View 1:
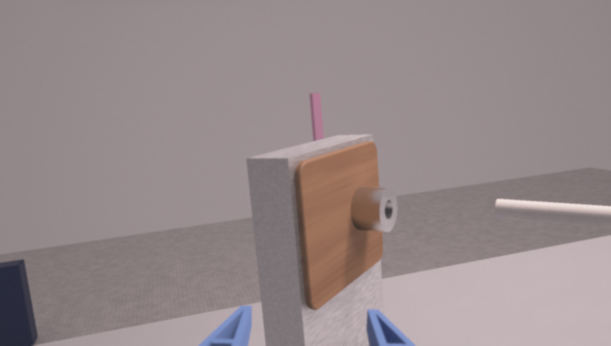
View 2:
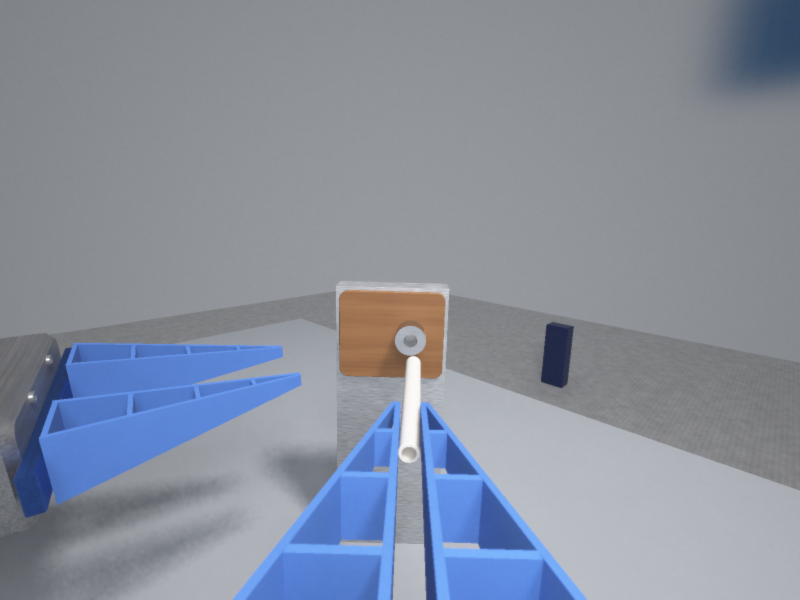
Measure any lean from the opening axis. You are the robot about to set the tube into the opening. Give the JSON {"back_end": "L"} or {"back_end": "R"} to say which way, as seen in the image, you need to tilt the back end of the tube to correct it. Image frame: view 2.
{"back_end": "R"}

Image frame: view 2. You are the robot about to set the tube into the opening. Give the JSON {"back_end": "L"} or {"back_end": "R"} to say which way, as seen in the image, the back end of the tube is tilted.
{"back_end": "L"}

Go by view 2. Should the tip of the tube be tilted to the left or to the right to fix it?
The tip should be tilted to the left.

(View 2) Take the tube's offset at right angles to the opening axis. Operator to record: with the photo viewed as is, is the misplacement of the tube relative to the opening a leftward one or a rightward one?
Rightward

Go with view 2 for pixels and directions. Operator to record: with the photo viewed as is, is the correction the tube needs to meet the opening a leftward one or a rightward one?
Leftward

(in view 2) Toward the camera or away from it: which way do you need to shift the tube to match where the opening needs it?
Away
